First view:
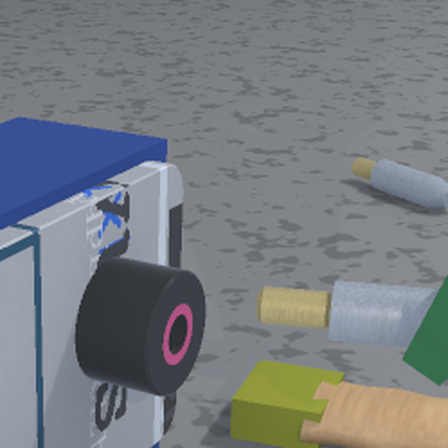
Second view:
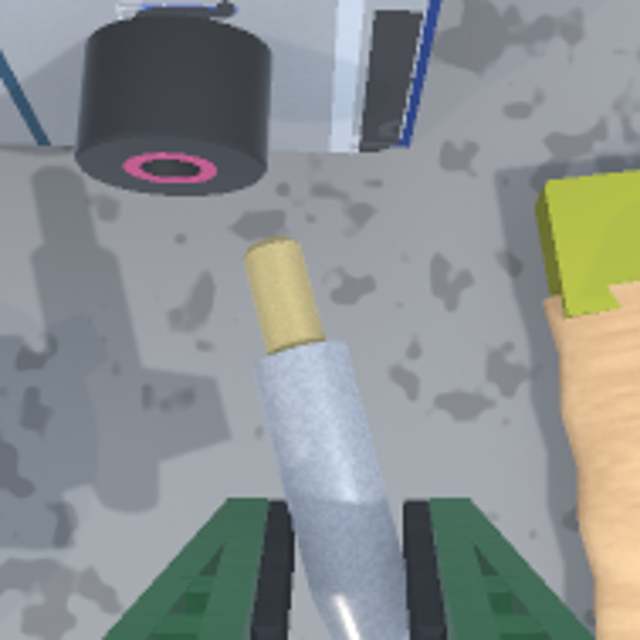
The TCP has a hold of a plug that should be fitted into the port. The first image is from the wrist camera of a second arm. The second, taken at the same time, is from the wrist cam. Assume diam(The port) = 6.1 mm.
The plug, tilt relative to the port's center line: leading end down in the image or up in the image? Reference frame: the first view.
Down
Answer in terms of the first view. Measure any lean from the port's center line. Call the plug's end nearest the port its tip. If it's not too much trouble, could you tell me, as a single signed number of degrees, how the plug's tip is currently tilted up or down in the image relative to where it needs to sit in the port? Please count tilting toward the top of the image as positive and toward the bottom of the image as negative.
-7°
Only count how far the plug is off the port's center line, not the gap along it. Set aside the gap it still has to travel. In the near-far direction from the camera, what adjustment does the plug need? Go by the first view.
Move it nearer the camera.
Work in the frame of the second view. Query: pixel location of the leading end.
(269,243)
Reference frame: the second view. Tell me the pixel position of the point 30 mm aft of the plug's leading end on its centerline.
(352,558)
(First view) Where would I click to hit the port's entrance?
(178,334)
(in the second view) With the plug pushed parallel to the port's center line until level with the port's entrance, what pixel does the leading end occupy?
(272,161)
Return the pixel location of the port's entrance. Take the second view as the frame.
(170,168)
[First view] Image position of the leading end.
(257,304)
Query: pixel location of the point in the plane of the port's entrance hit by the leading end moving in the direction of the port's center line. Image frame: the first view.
(209,294)
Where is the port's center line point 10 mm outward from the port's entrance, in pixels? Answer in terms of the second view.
(164,268)
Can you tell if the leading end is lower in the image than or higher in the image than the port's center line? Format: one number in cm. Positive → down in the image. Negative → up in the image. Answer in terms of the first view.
-0.7
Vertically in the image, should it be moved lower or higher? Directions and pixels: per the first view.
Lower
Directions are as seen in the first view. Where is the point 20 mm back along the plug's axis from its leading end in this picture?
(395,316)
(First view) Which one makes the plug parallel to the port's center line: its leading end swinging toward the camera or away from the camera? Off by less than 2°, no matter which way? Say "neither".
Away
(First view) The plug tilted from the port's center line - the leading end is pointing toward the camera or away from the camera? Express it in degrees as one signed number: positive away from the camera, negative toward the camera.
-15
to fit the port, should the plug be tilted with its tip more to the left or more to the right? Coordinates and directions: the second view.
right
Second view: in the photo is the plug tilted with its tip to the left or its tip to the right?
left
